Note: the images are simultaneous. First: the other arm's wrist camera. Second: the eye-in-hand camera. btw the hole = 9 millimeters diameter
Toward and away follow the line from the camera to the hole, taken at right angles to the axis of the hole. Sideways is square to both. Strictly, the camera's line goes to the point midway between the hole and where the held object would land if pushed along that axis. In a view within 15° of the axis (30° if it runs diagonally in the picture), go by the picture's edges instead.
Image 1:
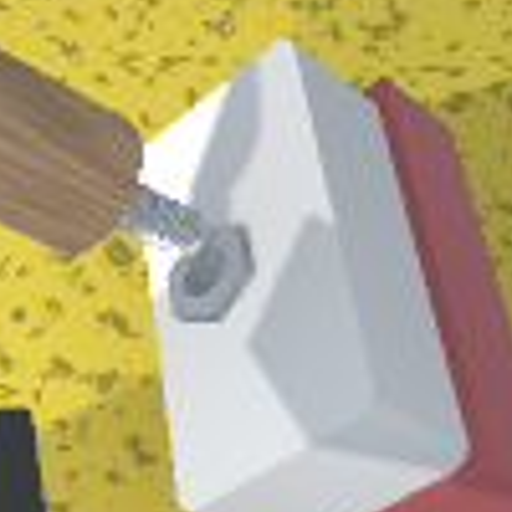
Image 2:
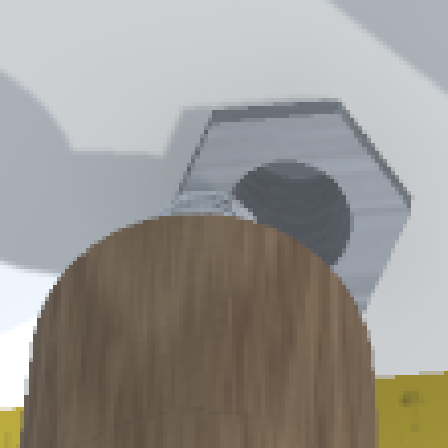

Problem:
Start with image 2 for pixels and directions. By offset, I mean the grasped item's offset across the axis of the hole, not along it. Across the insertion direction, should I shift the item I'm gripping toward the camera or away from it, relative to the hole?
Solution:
I should shift it toward the camera.
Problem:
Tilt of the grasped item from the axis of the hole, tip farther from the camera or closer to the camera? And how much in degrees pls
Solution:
closer, 2°
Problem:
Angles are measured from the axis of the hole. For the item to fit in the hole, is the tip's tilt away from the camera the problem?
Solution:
No
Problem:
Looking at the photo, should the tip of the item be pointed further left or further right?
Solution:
It should be pointed further right.
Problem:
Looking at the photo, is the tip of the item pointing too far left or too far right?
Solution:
It's pointing too far left.
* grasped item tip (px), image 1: (189, 235)
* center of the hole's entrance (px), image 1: (204, 270)
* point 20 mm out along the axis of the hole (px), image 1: (112, 216)
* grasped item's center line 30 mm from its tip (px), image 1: (41, 159)
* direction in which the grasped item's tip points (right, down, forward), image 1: [0.76, 0.30, 0.57]
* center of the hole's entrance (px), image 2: (287, 222)
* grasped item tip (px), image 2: (206, 240)
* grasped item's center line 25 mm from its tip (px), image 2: (201, 408)
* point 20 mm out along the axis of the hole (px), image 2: (277, 338)
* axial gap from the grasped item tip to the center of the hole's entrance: 2.8 mm
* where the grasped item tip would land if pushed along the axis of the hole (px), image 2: (209, 225)
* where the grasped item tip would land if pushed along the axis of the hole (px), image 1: (201, 243)
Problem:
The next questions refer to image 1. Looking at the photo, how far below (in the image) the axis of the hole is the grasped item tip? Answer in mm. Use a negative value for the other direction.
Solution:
-3.5
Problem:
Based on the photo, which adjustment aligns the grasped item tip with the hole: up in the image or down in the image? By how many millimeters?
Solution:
down, 3.5 mm
